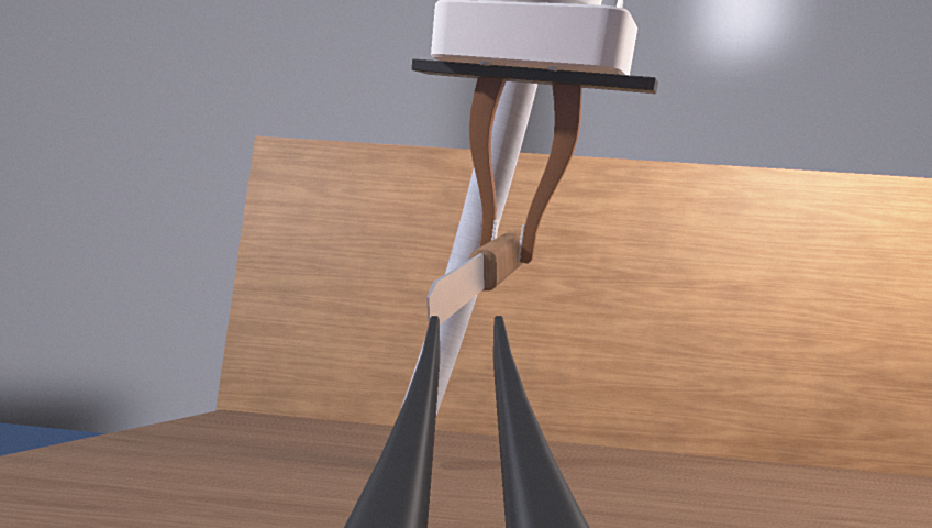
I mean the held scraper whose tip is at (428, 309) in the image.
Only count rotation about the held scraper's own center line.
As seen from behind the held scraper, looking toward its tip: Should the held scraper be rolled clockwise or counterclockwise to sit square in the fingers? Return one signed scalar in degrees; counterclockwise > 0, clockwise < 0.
9
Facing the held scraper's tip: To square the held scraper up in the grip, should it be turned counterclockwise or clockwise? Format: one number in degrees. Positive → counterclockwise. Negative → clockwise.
-9
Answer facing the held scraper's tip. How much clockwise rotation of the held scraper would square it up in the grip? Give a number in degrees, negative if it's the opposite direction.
9
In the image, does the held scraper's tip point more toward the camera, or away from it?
toward
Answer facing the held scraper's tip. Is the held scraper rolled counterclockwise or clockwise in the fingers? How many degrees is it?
counterclockwise, 9°
